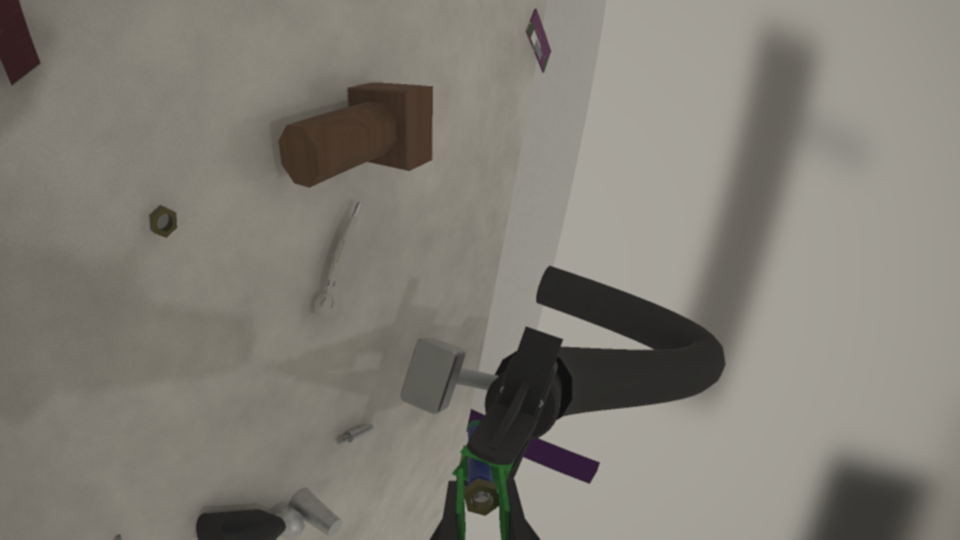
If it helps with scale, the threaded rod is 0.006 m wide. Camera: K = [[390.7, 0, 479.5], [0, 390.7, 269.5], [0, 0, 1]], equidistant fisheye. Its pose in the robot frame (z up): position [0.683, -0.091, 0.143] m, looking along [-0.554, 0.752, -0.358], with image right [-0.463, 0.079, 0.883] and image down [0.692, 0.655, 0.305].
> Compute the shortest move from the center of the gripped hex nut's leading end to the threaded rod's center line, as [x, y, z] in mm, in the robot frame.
[7.9, 7.2, 4.2]
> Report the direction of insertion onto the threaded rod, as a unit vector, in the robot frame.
[-0.51, 0.78, -0.37]
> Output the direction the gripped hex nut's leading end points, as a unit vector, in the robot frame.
[-0.46, 0.81, -0.37]
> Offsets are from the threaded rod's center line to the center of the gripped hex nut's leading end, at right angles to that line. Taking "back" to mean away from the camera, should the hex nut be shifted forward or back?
back
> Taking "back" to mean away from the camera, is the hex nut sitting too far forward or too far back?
too far forward
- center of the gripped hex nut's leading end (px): [481, 493]
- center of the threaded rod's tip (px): [481, 503]
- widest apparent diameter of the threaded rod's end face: 17 px
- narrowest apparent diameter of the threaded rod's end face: 14 px
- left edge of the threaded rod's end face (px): [473, 504]
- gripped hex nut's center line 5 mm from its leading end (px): [482, 500]
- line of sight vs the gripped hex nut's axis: 27.5 deg
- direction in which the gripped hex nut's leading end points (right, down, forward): [-0.05, 0.09, 0.99]
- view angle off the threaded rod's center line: 31.9 deg
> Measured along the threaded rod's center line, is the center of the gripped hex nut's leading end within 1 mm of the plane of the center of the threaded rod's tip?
no
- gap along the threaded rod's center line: 12.0 mm
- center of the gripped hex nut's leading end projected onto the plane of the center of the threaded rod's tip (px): [479, 475]
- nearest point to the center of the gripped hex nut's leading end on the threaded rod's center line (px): [483, 522]
